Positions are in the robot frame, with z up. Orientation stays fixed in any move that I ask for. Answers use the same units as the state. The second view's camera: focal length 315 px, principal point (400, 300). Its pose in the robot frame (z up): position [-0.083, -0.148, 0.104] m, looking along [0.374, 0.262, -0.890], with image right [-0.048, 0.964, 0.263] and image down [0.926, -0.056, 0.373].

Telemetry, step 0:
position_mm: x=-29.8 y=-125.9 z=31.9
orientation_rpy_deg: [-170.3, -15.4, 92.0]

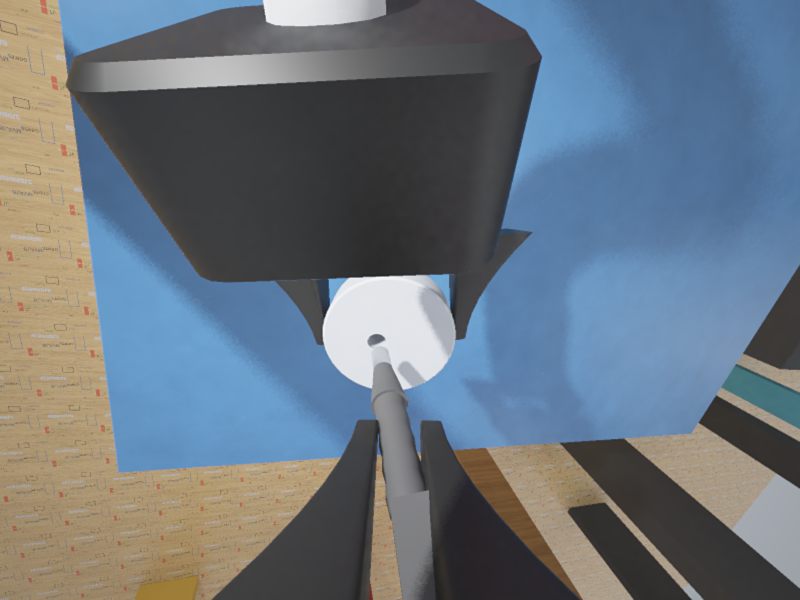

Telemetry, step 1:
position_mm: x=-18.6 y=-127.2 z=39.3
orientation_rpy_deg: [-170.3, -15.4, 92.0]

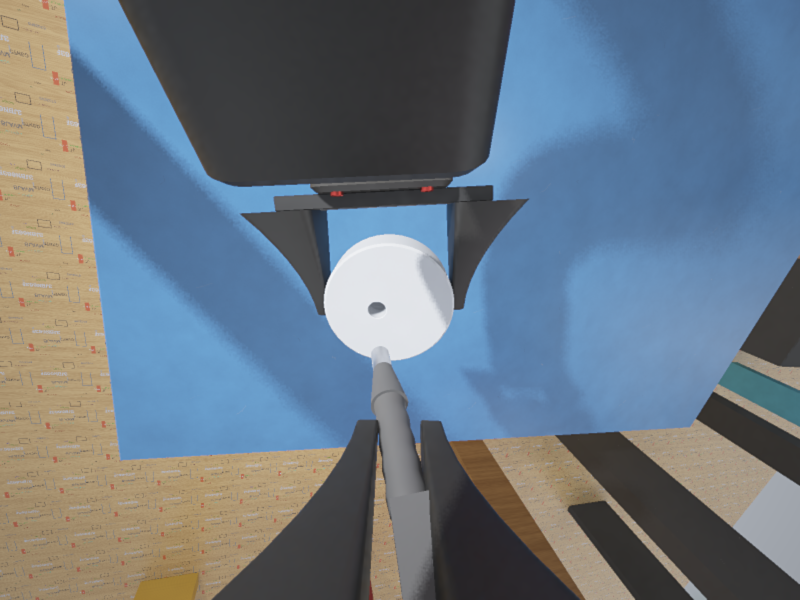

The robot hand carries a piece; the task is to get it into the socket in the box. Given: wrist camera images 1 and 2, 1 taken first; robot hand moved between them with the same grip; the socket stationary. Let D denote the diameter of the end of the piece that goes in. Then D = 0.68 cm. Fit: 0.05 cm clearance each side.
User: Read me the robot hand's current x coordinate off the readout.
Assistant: -18.6 mm
